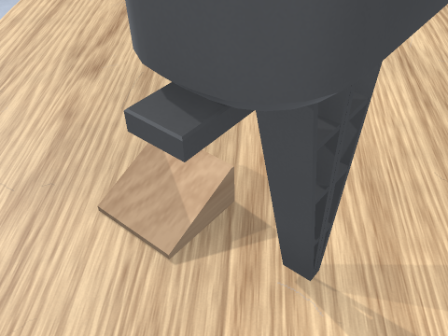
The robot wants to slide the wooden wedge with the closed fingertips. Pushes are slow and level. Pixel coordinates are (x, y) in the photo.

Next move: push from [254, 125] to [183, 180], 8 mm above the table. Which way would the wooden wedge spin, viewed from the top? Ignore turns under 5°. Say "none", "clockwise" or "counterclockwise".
none
